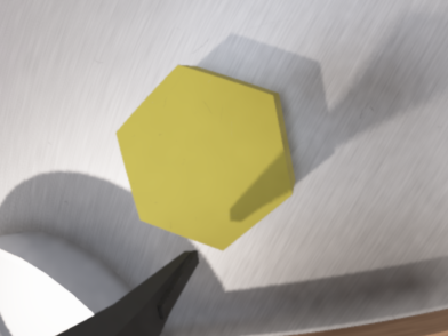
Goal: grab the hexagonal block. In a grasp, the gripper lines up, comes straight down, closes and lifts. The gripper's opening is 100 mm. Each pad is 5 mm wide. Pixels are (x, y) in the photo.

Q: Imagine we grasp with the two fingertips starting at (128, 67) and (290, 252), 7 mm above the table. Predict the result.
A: It's held firmly, and lifts cleanly.
